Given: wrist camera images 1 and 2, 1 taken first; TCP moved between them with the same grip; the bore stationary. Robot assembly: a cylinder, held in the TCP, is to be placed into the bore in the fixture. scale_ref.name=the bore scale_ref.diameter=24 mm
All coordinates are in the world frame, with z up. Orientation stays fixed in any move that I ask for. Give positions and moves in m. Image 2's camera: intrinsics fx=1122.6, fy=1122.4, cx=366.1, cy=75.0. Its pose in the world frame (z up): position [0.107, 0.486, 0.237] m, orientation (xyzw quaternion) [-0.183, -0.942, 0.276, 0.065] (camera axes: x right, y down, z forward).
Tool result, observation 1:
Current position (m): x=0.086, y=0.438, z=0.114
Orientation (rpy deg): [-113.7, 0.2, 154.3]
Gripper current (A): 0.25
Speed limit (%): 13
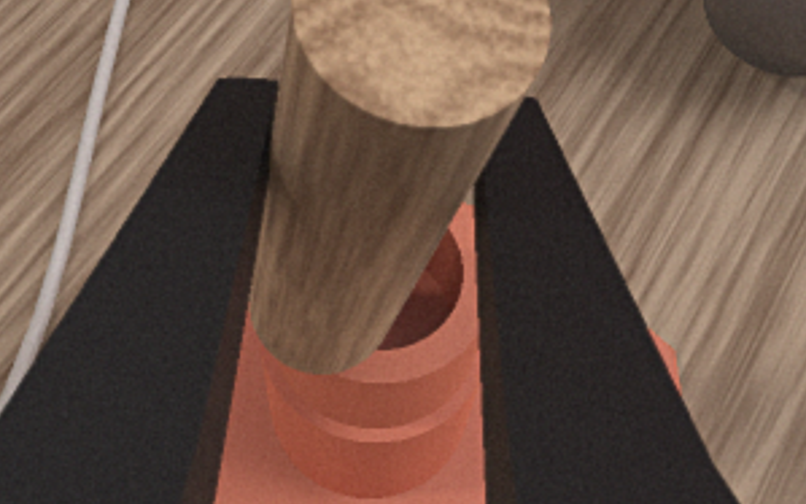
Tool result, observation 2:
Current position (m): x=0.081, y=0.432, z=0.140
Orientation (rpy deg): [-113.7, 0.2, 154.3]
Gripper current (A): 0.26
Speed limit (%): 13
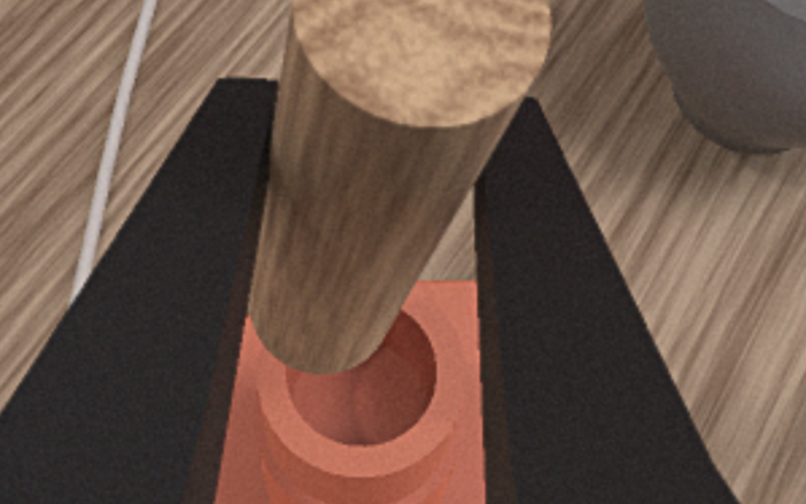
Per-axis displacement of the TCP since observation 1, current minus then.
x=-0.005, y=-0.006, z=0.026
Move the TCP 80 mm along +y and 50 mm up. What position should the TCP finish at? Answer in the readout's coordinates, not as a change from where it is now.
x=0.081, y=0.512, z=0.190
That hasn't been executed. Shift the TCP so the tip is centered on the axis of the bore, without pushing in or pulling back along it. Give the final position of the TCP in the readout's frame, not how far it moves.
x=0.075, y=0.434, z=0.140
